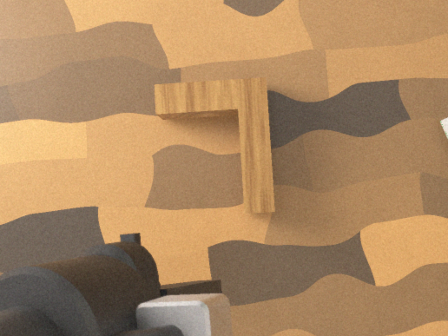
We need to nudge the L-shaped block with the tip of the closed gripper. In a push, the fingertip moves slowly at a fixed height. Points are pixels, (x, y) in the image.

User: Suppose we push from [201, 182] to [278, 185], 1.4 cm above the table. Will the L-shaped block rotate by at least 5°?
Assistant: Yes
